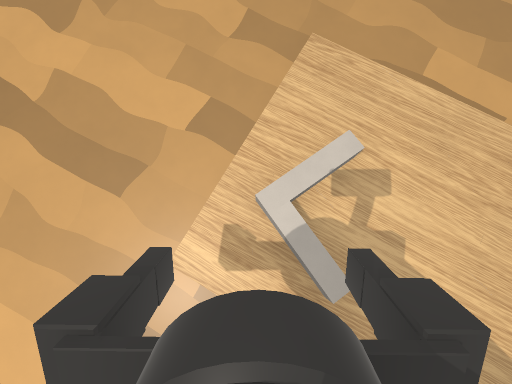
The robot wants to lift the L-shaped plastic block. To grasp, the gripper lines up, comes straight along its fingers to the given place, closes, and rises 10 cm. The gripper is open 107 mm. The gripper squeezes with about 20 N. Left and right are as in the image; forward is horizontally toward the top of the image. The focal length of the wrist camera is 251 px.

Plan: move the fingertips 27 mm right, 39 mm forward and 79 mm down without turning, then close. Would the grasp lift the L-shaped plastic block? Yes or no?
Yes
